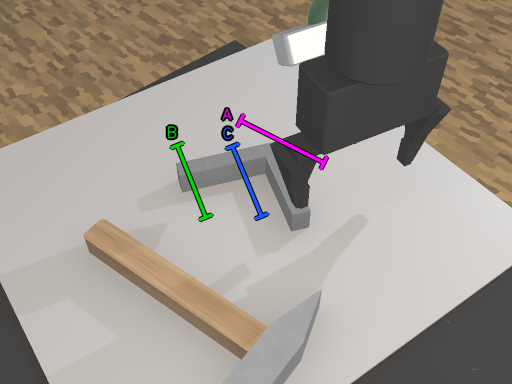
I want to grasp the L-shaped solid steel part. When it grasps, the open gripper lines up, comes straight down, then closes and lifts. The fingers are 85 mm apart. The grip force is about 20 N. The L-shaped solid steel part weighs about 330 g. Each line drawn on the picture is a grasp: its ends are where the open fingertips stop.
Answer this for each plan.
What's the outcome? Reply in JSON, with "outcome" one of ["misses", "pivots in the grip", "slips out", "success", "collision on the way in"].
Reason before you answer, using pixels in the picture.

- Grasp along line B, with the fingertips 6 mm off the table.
Open fingertips: (177, 145) and (205, 217)
Way in: clear.
The fingers overlap it by 13 mm from their tips.
Width at the pads: 14 mm
Once gripped, the pads press on it head-on.
Weight: about 330 g
Center of mass: (253, 176), 52 mm horizontally from the middle of where it's gripped
The pads can hold that.
Answer: {"outcome": "success"}
